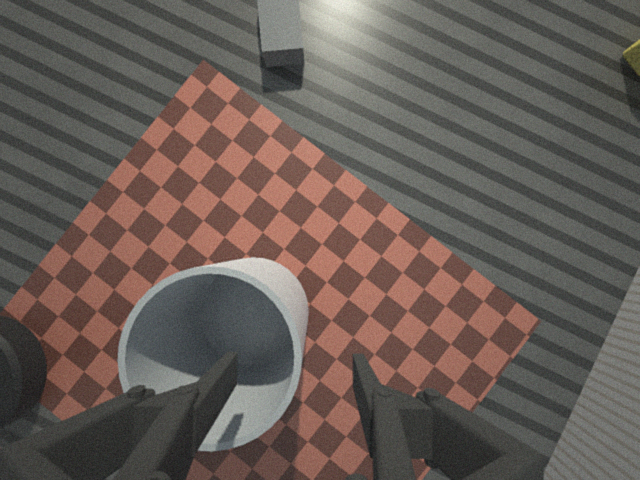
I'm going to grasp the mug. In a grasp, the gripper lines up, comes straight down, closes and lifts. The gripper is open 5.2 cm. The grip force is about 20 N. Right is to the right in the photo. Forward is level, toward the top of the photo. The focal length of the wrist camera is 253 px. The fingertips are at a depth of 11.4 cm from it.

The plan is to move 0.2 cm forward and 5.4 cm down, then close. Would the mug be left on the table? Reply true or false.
false

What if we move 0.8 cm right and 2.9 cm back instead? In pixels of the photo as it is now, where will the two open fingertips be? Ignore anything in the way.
[255, 434] and [371, 435]

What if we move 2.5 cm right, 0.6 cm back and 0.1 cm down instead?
[292, 380] and [405, 381]

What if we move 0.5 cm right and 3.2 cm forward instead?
[248, 297] and [362, 299]

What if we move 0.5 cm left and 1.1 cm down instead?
[233, 357] and [338, 358]

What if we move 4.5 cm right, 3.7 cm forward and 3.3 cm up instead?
[344, 304] and [504, 306]

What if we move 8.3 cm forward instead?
[238, 186] and [352, 187]

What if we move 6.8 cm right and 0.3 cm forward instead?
[386, 361] and [501, 362]

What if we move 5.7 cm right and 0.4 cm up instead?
[364, 372] and [482, 373]
